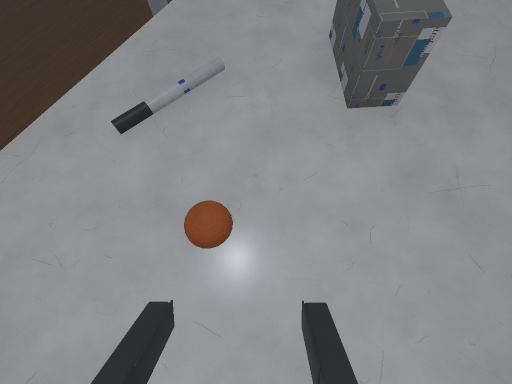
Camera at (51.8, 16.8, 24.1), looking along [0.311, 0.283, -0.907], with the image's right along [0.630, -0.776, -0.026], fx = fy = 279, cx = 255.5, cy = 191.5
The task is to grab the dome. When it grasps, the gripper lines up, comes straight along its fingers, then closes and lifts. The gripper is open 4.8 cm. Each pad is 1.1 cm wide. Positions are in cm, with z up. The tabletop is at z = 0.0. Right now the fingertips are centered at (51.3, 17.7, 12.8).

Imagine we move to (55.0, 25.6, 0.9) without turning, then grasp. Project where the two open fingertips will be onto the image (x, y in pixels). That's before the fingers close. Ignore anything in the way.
(181, 220) and (235, 220)

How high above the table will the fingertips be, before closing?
0.9 cm

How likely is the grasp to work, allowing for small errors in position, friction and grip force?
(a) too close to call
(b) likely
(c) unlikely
a
